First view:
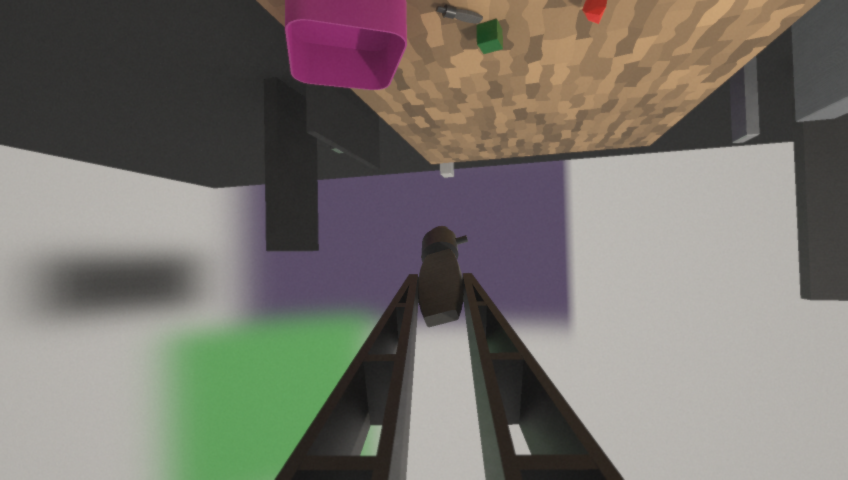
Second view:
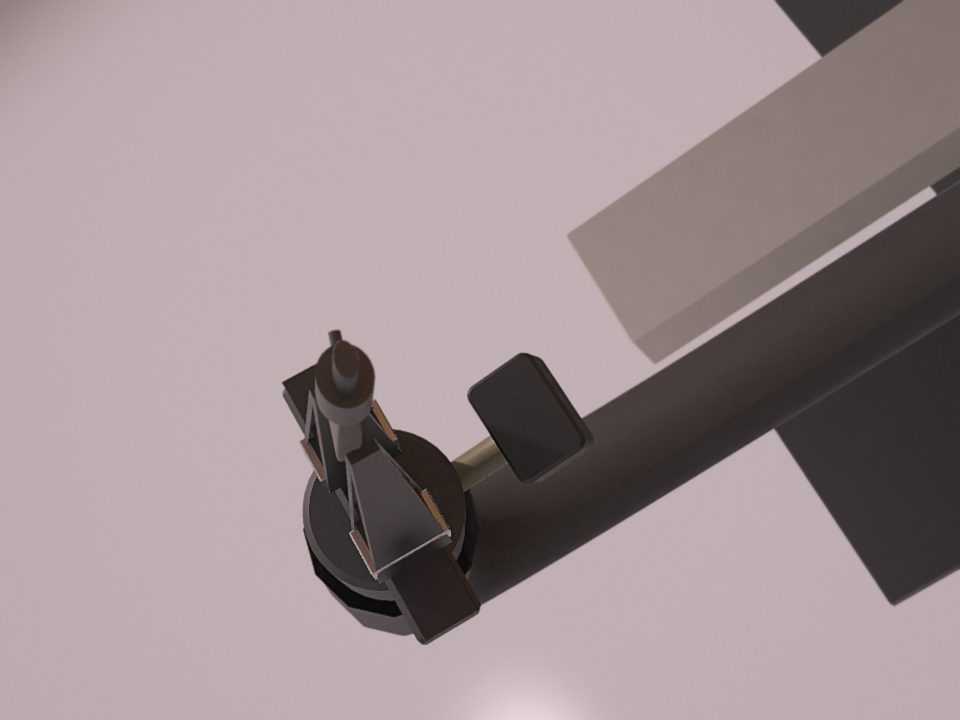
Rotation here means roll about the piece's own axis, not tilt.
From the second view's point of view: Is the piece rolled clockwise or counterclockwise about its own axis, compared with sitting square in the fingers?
Clockwise

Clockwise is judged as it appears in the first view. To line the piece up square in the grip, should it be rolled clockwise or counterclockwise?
Clockwise

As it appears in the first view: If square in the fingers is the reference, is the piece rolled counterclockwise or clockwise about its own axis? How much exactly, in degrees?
Counterclockwise, 17°

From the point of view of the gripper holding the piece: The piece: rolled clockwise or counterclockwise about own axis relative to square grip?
Counterclockwise
